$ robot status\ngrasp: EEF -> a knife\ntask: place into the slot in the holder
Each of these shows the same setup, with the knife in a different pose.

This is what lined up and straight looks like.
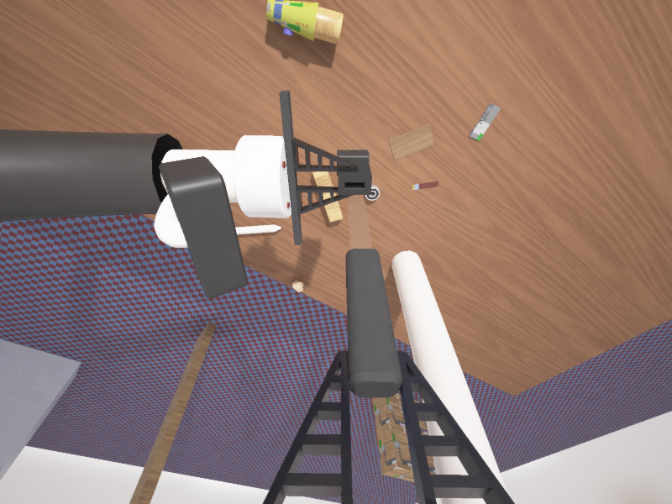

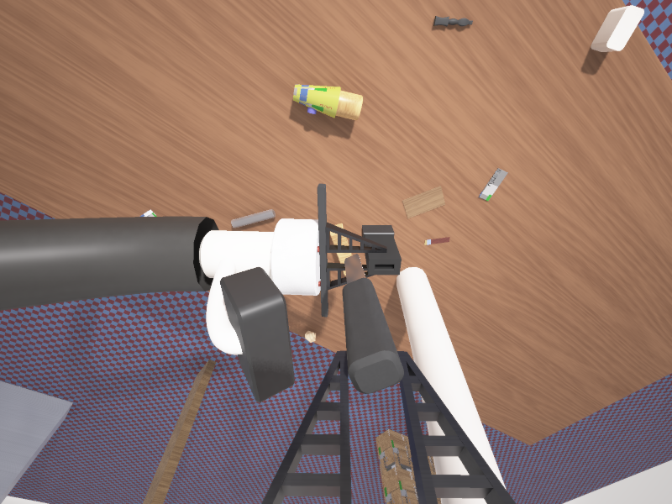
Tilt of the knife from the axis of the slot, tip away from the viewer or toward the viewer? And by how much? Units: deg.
away, 15°
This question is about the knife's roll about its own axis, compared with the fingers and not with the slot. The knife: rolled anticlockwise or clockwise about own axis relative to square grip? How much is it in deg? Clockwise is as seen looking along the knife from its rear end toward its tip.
anticlockwise, 24°
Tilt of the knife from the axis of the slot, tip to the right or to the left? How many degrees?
left, 4°
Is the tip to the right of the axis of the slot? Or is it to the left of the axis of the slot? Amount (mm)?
left, 25 mm
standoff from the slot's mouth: 3 mm

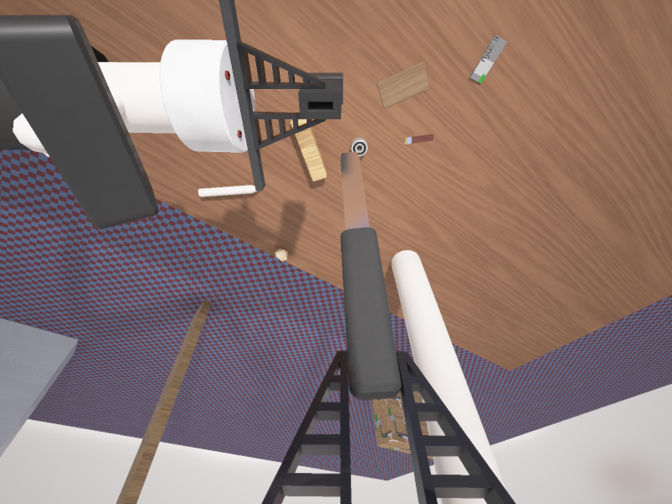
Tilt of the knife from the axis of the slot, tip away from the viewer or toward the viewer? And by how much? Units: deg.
toward, 12°
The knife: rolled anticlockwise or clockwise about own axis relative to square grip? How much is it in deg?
anticlockwise, 6°
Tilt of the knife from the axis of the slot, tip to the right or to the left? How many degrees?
left, 3°
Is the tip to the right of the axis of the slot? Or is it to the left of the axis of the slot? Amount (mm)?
right, 20 mm
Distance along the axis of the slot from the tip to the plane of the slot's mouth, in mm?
Can't tell exactly from nearly end-on: probably 3 to 25 mm. A look from the side would settle it.

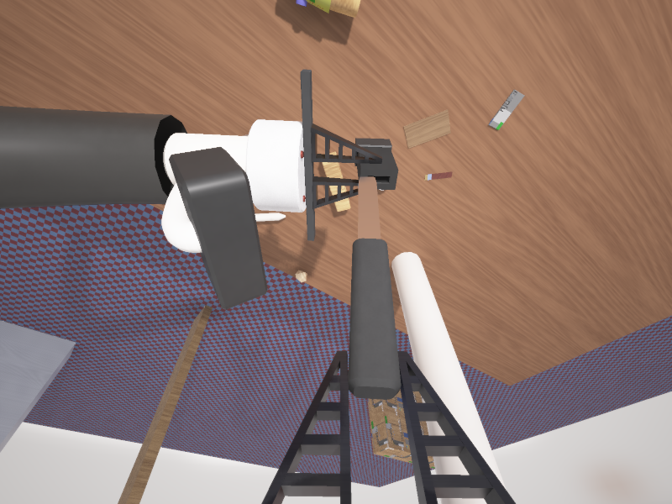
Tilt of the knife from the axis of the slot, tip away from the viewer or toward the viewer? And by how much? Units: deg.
toward, 3°
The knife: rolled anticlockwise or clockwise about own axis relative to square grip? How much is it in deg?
0°
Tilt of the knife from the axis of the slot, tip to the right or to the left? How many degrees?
right, 4°
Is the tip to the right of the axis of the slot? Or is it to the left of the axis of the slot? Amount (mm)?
left, 7 mm
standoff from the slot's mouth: 7 mm

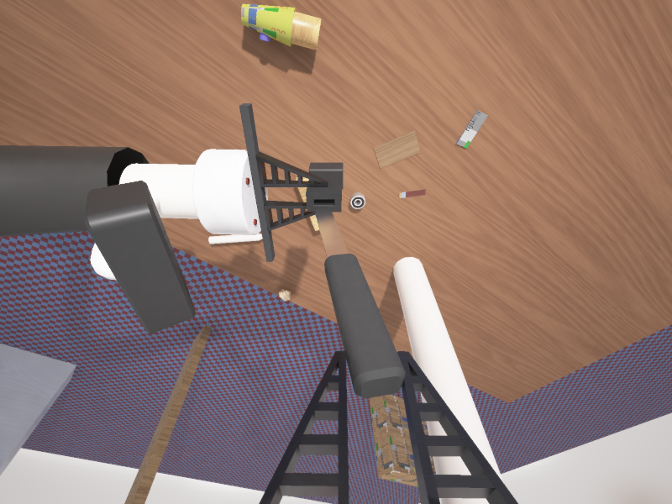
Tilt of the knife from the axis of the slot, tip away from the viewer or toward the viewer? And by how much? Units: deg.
away, 5°
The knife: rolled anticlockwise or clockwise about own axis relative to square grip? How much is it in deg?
0°
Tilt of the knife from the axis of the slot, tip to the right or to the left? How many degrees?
left, 10°
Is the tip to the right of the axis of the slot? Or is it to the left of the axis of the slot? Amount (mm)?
left, 1 mm
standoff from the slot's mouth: 6 mm

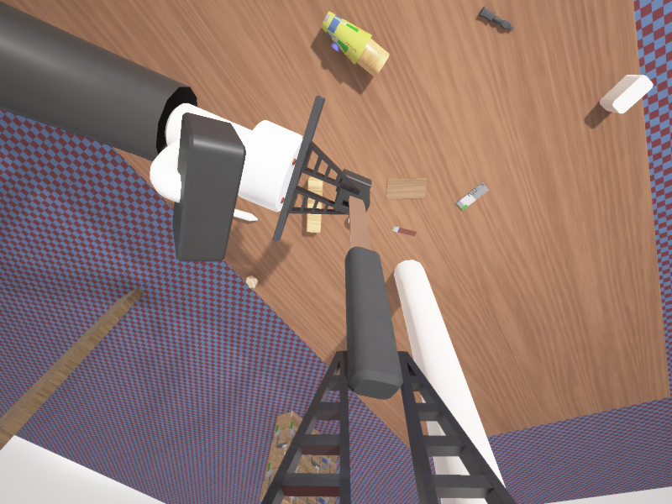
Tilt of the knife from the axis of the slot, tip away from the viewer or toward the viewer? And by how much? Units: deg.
toward, 4°
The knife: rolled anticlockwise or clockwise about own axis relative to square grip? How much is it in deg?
clockwise, 20°
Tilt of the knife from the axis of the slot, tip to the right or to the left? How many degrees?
left, 5°
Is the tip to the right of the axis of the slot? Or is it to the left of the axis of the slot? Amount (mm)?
right, 3 mm
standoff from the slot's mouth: 21 mm

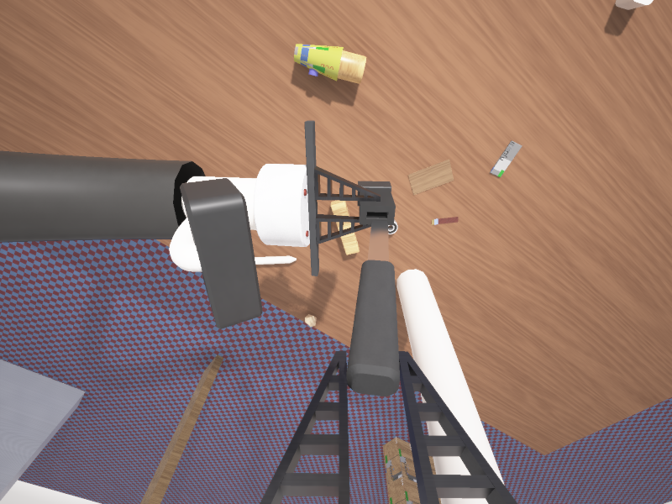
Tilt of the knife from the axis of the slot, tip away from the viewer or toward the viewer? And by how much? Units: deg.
away, 2°
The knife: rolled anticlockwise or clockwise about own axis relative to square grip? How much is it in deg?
0°
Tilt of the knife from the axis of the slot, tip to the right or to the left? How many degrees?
right, 5°
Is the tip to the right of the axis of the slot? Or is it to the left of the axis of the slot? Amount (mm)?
right, 1 mm
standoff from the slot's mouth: 3 mm

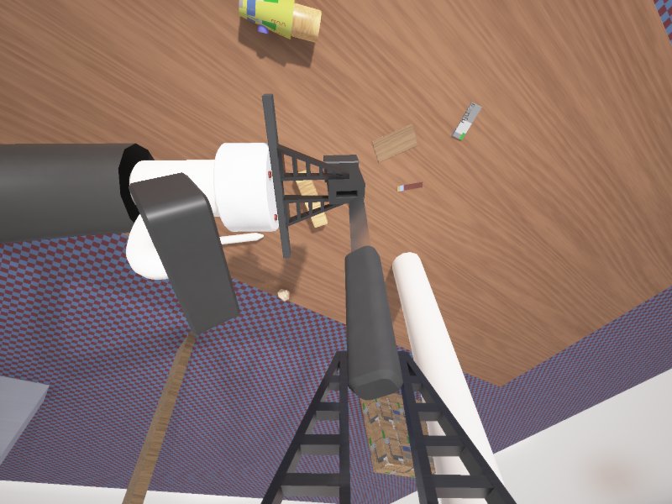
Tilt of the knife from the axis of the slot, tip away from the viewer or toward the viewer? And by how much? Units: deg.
away, 1°
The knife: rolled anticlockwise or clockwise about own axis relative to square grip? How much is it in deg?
anticlockwise, 32°
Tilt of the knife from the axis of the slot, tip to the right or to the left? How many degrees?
right, 5°
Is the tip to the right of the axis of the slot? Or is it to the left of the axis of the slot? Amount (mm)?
right, 6 mm
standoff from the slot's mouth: 5 mm
